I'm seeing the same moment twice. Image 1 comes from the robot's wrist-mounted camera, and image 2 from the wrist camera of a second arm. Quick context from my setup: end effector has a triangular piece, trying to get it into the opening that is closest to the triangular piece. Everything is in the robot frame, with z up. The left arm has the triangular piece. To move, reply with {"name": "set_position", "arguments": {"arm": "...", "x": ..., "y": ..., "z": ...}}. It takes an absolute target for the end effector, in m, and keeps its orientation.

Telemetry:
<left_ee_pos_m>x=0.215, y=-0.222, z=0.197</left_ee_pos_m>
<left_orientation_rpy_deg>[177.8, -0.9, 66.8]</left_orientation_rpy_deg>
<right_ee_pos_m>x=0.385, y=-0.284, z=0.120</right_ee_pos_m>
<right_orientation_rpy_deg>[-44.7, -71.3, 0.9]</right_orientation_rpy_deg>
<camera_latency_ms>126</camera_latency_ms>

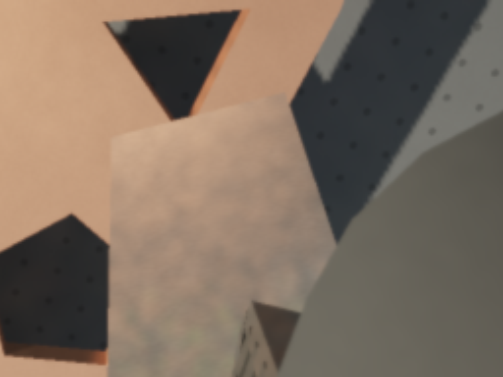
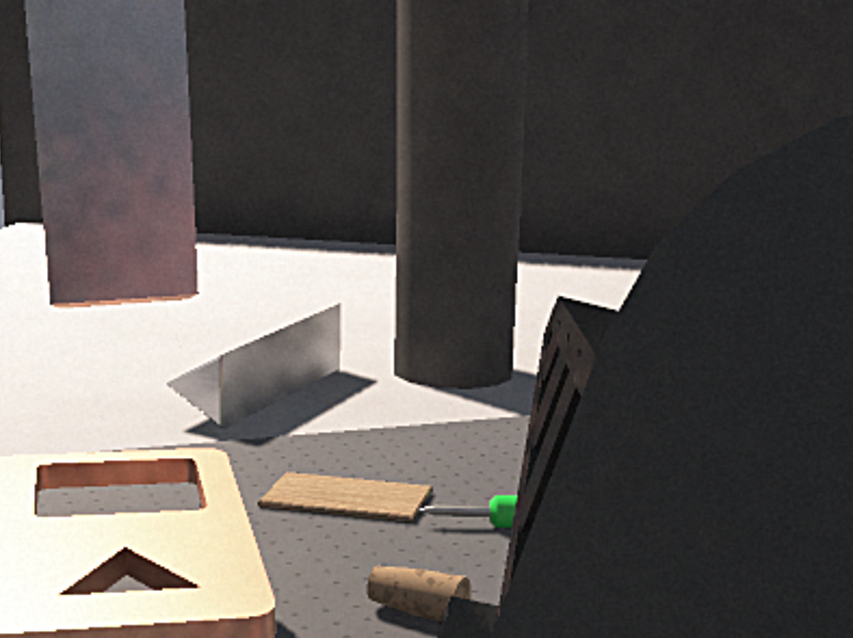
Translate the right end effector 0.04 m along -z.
{"name": "set_position", "arguments": {"arm": "right", "x": 0.385, "y": -0.284, "z": 0.080}}
